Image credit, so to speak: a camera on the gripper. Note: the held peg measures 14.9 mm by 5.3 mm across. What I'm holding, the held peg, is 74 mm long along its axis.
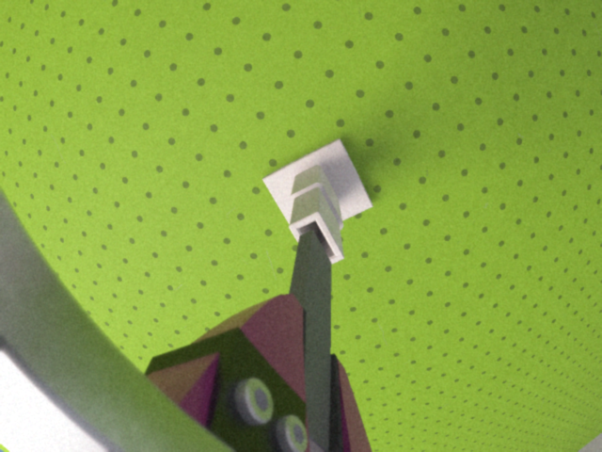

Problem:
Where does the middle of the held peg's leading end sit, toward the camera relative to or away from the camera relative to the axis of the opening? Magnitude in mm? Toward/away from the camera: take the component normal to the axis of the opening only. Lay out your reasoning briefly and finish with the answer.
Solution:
Leading end at (315, 248), opening at (317, 242)
Gap along the axis ≈ 9.4 mm
Pushed straight in, it lands at (315, 237)
Its miss has a component of 5.6 px toward the camera
Scale that way ≈ 2.3 px/mm
Offset = 5.6 / 2.3 = 2.4 mm
Final answer: toward, 2.4 mm
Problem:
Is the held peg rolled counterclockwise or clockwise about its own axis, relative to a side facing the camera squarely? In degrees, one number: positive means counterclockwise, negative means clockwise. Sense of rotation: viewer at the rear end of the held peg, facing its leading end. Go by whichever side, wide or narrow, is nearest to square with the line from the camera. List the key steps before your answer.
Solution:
Across its leading end, its midline runs from (309, 251) to (322, 246)
Square to the camera, that would run from (308, 248) to (323, 249)
So it's rolled about 31° counterclockwise
Final answer: 31
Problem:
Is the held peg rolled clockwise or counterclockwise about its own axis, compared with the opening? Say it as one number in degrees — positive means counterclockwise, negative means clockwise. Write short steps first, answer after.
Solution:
Across its leading end, its midline runs from (309, 251) to (322, 246)
Matched to the opening, that would run from (309, 251) to (322, 246)
So it's rolled about 0°
Final answer: 0
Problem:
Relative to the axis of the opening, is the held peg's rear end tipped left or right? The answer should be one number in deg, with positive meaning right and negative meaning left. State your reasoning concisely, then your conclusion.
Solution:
Leading end at (315, 248)
50 mm back along its center line: (306, 351)
If it were straight, that would be at (315, 349)
The difference has a component of 8.3 px left
At about 4.27 px/mm, that's 8.3 / 4.27 = 1.9 mm
Its rear end leans asin(1.9 / 50) = 2° that way, so its leading end points right
Final answer: -2
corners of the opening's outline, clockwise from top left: (298, 229), (315, 221), (335, 255), (318, 263)
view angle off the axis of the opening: 27°
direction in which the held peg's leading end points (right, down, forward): [0.08, -0.42, 0.90]
